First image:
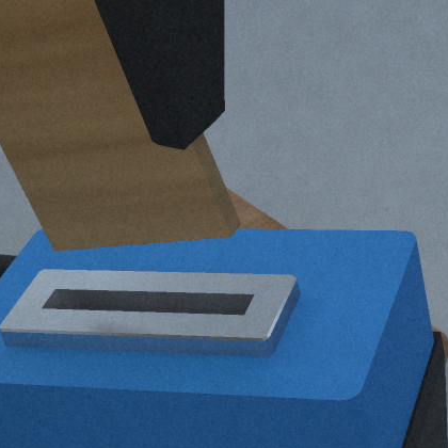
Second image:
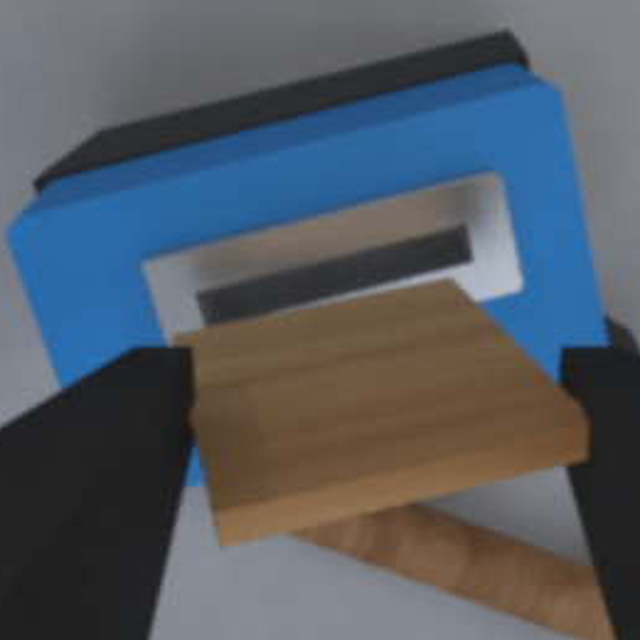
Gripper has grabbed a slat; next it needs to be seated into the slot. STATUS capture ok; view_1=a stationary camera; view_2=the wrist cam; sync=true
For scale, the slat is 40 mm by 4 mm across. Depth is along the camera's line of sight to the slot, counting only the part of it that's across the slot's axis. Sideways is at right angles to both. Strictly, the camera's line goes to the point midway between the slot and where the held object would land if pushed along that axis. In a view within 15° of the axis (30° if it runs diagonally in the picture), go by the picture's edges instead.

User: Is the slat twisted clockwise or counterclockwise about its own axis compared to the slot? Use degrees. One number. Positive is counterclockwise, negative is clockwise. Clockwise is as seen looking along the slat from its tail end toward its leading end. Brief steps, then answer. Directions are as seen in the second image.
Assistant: Across its leading end, its midline runs from (173, 348) to (452, 289)
Matched to the slot, that would run from (177, 362) to (449, 276)
So it's rolled about 6° clockwise
Answer: -6

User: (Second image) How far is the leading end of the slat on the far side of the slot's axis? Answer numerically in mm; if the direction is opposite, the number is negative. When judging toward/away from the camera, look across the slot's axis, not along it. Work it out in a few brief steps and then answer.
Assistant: The second image: leading end at (315, 318), slot at (334, 277)
The first image: leading end at (145, 239), slot at (146, 301)
Let g be the gap along the axis, d the offset away from the second image's camera, and s the offset to the right in the second image
s ≈ -3.3 mm
In the second image it looks 5.3 mm out along the axis: 0.29 g + 0.96 d + 0.03 s = 5.3
In the first image it looks 10.9 mm out along the axis: 0.82 g + 0.42 d + 0.39 s = 10.9
Solving: g = 14.2 mm, d = 1.3 mm
Answer: 1.3

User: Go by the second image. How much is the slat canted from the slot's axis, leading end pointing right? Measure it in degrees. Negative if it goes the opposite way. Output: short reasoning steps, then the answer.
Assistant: Leading end at (315, 318)
30 mm back along its center line: (366, 405)
If it were straight, that would be at (321, 401)
The difference has a component of 45.4 px right
At about 8.69 px/mm, that's 45.4 / 8.69 = 5.2 mm
Its tail end leans asin(5.2 / 30) = 10° that way, so its leading end points left
Answer: -10

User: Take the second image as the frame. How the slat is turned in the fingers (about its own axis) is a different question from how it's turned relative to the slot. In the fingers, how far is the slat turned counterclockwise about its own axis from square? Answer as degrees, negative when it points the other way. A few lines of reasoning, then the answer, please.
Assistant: Across its leading end, its midline runs from (173, 348) to (452, 289)
Square in the fingers, that would run from (171, 330) to (452, 307)
So it's rolled about 8° counterclockwise
Answer: 8

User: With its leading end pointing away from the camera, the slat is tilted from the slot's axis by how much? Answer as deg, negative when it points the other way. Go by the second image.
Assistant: -2

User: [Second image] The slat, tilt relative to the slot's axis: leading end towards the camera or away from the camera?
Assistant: Towards
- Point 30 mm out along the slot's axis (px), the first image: (100, 168)
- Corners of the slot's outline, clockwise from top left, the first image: (55, 288), (254, 294), (244, 315), (41, 308)
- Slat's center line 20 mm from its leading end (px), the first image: (100, 143)
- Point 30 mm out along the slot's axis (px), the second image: (343, 345)
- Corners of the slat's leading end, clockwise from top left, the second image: (170, 334), (450, 276), (453, 302), (176, 361)
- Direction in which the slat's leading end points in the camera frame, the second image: [-0.23, -0.34, 0.91]
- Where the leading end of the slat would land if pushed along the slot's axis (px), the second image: (313, 288)
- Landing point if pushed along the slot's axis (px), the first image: (165, 299)

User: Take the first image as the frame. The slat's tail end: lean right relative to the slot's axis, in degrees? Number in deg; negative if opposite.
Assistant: -6

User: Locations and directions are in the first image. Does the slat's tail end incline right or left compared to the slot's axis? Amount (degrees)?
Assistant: 6° left
